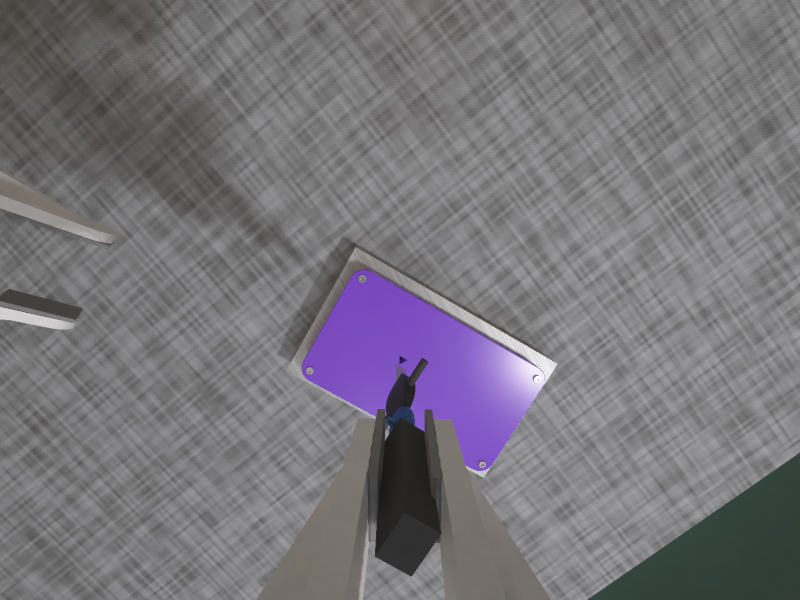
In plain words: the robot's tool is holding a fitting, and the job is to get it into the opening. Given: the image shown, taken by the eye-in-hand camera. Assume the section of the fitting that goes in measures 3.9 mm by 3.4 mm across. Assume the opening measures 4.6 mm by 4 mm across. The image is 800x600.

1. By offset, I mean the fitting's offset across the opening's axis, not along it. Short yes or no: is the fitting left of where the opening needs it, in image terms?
Yes

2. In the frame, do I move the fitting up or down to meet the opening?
down
